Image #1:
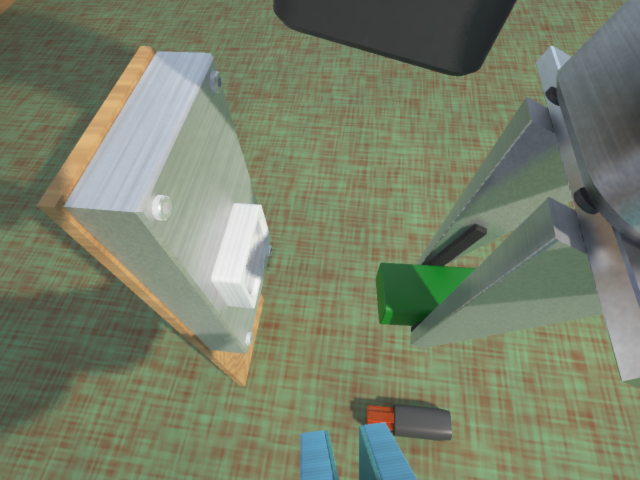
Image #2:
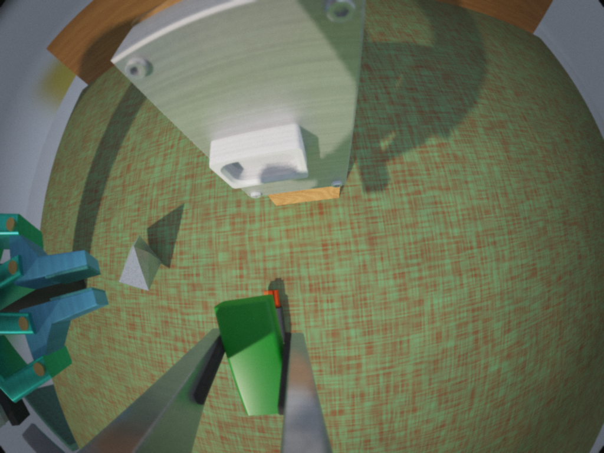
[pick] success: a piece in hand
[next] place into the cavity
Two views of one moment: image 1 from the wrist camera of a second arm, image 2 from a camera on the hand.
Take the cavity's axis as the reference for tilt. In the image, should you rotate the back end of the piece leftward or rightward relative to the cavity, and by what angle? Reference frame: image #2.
Leftward, 7°
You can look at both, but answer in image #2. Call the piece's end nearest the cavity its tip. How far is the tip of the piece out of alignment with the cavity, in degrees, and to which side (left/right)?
7 degrees, left
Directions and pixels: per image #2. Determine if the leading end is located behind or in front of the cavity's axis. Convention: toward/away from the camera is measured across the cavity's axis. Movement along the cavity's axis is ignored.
behind
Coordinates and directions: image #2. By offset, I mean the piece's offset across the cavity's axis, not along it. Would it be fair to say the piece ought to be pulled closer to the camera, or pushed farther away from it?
pulled
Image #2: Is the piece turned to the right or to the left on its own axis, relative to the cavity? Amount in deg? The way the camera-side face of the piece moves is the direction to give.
right, 7°
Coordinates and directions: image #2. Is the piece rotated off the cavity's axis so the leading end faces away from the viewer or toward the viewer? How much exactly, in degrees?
toward, 4°
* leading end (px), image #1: (379, 292)
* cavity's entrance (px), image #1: (257, 257)
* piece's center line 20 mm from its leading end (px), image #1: (438, 295)
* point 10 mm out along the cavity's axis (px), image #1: (284, 259)
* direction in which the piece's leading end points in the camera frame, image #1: [-1.00, -0.06, -0.03]
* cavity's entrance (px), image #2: (261, 171)
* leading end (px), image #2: (243, 300)
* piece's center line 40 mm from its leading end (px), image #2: (270, 399)
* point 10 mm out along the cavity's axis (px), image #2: (262, 197)
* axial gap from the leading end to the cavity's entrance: 45 mm
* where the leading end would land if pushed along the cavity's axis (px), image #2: (238, 175)
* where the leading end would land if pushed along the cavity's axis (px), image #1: (251, 280)
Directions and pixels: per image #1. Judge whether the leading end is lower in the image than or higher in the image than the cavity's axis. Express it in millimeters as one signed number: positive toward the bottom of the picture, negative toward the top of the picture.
9
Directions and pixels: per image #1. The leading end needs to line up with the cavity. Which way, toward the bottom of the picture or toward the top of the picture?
up
